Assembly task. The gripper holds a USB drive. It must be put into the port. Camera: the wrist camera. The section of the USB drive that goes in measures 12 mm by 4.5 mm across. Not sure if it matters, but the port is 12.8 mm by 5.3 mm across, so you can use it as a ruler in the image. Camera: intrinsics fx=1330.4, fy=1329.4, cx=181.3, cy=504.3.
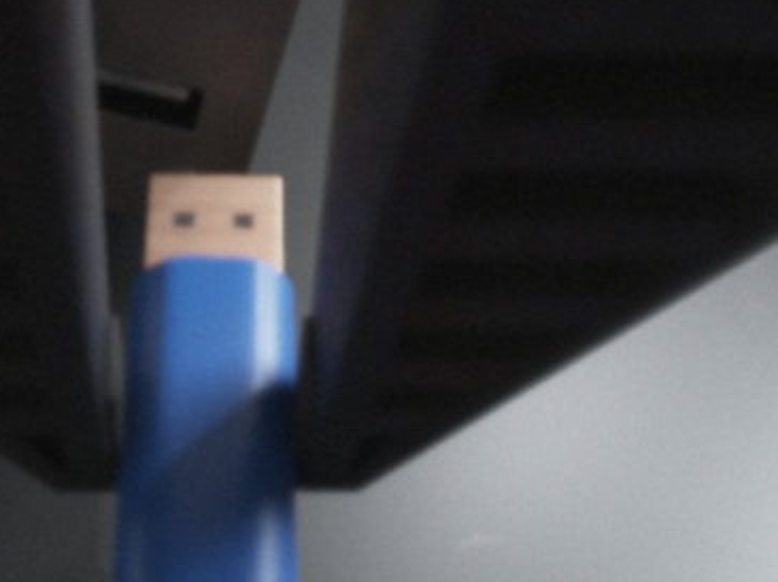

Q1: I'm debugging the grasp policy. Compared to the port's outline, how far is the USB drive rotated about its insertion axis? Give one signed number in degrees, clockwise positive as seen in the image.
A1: -10°

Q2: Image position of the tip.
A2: (214, 191)

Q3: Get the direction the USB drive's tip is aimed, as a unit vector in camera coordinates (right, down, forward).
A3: [0.03, -0.85, 0.52]

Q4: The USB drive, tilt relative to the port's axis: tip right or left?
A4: Left

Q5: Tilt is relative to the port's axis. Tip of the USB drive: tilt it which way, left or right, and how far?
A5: 5° to the right

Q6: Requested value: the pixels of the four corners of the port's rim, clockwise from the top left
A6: (73, 58), (205, 89), (195, 132), (66, 102)

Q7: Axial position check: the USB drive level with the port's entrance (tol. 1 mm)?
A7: No

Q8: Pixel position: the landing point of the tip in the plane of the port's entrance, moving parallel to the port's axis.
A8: (225, 122)

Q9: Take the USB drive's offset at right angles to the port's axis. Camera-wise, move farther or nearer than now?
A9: Nearer

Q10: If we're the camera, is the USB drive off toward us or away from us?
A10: away from us

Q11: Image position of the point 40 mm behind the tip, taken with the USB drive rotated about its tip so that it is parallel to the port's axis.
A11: (159, 554)

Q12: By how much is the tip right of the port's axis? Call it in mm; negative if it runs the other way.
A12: 9

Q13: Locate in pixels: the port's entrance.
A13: (135, 96)

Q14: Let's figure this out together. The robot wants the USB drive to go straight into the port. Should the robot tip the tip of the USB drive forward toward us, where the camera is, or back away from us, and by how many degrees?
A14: Back away from us, 2 degrees.

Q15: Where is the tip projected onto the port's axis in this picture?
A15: (120, 165)

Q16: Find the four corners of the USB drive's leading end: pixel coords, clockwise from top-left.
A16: (149, 172), (280, 175), (277, 210), (150, 207)

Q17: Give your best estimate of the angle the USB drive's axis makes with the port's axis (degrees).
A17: 6°

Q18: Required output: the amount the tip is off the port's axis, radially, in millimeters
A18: 9 mm
